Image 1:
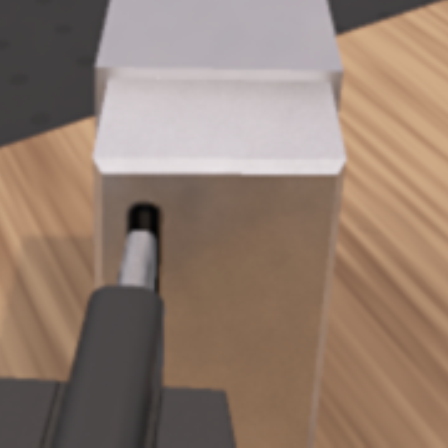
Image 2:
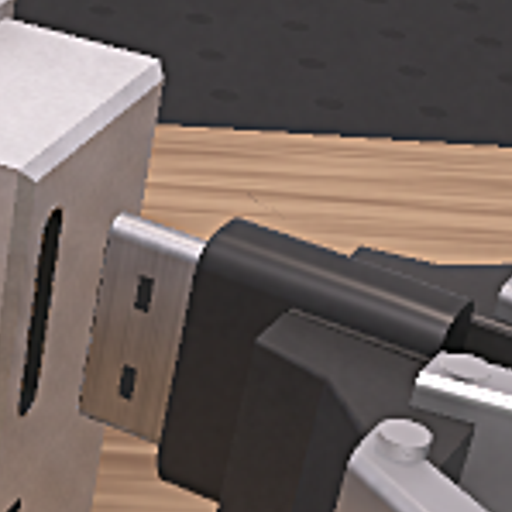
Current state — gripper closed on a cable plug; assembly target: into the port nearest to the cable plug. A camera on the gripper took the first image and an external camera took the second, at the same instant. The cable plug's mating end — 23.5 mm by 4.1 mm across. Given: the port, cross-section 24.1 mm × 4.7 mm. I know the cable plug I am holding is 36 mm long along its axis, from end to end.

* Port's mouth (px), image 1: (144, 266)
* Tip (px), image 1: (140, 293)
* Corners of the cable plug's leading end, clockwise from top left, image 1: (126, 229), (155, 231), (153, 353), (126, 352)
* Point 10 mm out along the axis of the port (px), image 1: (138, 325)
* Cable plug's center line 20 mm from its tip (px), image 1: (113, 436)
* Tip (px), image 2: (100, 315)
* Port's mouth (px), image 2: (39, 314)
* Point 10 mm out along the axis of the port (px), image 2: (126, 342)
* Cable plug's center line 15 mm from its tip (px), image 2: (231, 364)
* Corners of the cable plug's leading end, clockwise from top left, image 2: (109, 220), (127, 207), (92, 403), (74, 418)
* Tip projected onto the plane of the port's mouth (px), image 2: (42, 296)
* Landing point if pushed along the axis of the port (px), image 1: (144, 255)
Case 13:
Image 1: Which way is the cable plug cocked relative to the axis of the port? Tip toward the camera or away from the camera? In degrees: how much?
Toward, 1.2°
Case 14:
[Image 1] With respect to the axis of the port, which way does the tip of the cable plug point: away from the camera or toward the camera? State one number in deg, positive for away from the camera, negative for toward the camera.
-1.2
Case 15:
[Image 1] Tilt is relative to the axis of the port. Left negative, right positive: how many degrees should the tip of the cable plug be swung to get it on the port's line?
-4.3°
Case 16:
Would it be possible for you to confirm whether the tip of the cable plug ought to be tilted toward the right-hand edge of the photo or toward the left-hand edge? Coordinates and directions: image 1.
It ought to be tilted toward the left-hand edge.
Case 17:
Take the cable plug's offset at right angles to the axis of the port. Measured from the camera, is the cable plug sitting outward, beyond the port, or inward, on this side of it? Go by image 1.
Inward
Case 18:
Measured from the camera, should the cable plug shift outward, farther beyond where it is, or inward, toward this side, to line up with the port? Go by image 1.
Outward
